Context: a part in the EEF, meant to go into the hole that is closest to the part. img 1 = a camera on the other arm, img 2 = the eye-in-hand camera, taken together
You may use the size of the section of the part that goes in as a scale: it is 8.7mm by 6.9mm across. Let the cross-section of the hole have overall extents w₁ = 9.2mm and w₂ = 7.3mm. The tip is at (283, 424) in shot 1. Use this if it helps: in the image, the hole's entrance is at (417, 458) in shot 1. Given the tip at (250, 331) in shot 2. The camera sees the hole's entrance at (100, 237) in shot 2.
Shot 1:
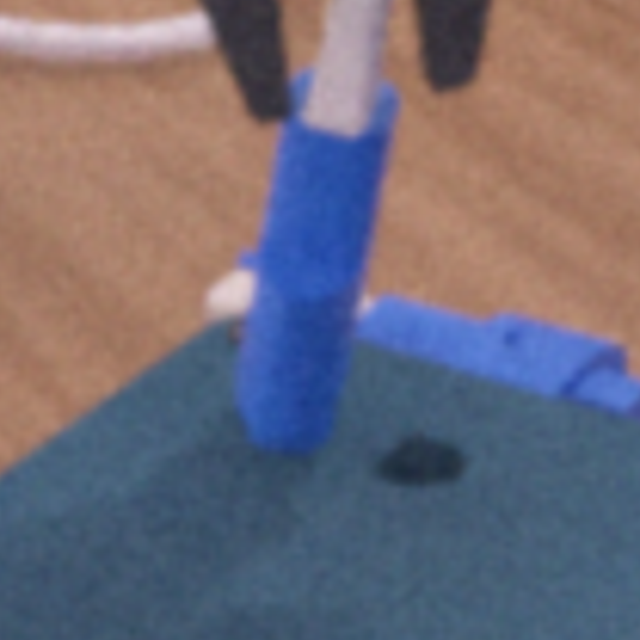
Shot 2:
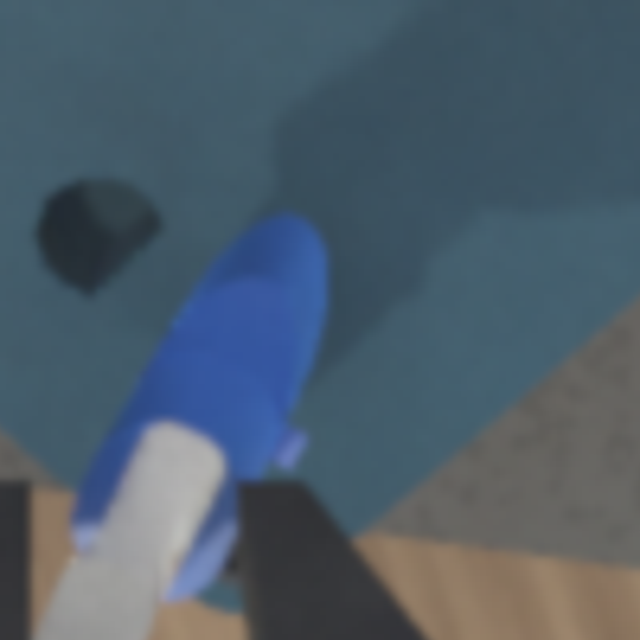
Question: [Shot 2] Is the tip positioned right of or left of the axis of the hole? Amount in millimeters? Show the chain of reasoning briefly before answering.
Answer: Tip at (250, 331), hole at (100, 237)
Gap along the axis ≈ 1.0 mm
Pushed straight in, it lands at (251, 325)
Its miss has a component of 161.8 px right
Scale that way ≈ 14.01 px/mm
Offset = 161.8 / 14.01 = 11.5 mm
=> 11.5 mm right
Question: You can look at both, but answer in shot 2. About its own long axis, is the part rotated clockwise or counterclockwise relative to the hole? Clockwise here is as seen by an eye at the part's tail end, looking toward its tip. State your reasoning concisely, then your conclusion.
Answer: Across its tip, its midline runs from (209, 311) to (292, 351)
Matched to the hole, that would run from (219, 298) to (282, 364)
So it's rolled about 21° counterclockwise
=> counterclockwise
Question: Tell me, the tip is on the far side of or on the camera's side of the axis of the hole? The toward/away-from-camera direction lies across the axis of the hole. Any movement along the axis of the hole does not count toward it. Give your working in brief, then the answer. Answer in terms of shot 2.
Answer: Shot 2: tip at (250, 331), hole at (100, 237)
Shot 1: tip at (283, 424), hole at (417, 458)
Let g be the gap along the axis, d the offset away from shot 2's camera, and s the offset to the right in shot 2
s ≈ 11.5 mm
In shot 2 it looks 4.3 mm out along the axis: 0.44 g + 0.9 d - 0.06 s = 4.3
In shot 1 it looks 2.7 mm out along the axis: 0.87 g + 0.49 d - 0.06 s = 2.7
Solving: g = 1.1 mm, d = 5.0 mm
=> far side
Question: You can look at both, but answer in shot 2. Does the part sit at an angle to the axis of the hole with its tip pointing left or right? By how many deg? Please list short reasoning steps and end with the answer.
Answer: Tip at (250, 331)
30 mm back along its center line: (169, 487)
If it were straight, that would be at (233, 558)
The difference has a component of 73.7 px left
At about 16.44 px/mm, that's 73.7 / 16.44 = 4.5 mm
Its tail end leans asin(4.5 / 30) = 9° that way, so its tip points right
=> 9 deg right
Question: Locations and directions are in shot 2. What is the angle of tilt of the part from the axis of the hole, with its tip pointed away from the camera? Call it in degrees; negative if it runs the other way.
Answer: 7
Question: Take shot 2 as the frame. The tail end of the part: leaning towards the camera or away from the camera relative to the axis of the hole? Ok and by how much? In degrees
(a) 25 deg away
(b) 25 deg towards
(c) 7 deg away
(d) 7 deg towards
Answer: d
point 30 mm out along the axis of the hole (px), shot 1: (419, 147)
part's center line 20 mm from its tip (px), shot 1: (317, 237)
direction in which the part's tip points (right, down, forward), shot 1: [-0.14, 0.91, 0.39]
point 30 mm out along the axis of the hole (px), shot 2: (57, 449)
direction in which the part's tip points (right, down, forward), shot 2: [0.24, -0.16, 0.96]
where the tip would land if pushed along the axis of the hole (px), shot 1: (283, 433)
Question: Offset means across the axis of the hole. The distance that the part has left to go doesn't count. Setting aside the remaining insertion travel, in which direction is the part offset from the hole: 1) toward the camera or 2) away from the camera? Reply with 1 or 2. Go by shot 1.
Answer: 2
